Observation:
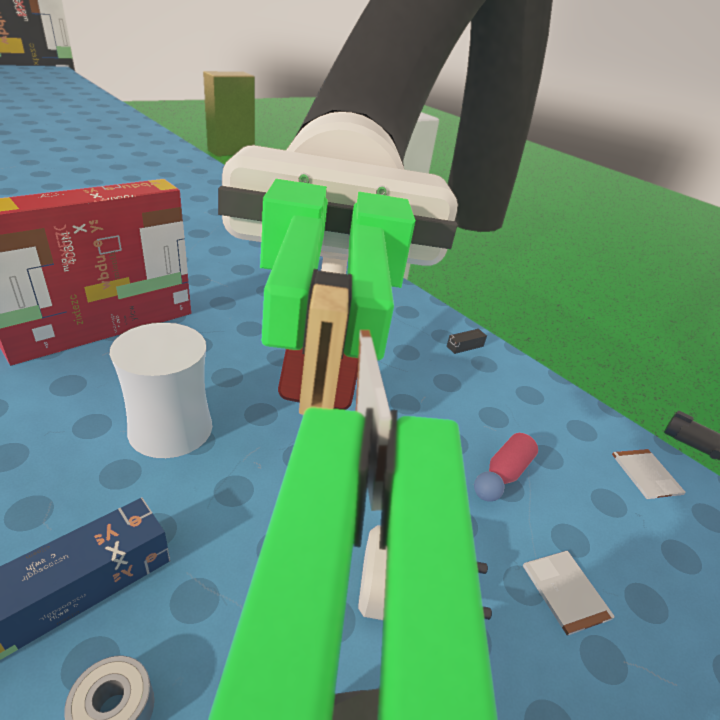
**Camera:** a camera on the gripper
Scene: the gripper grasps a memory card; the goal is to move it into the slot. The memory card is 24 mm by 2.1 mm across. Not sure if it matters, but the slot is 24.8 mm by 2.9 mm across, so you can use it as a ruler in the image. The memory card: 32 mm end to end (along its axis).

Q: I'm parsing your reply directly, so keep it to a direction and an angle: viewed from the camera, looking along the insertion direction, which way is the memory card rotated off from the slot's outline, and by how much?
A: counterclockwise 5.8°
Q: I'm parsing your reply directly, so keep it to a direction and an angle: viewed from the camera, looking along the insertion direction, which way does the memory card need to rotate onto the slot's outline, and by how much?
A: clockwise 5.8°
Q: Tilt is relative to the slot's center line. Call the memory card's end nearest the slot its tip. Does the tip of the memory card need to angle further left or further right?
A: Further right
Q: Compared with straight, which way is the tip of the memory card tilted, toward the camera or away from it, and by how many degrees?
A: Toward the camera, 1.6°
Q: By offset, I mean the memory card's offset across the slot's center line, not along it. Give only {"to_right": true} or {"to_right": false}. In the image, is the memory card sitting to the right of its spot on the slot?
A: {"to_right": true}
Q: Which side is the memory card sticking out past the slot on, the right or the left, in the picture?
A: right
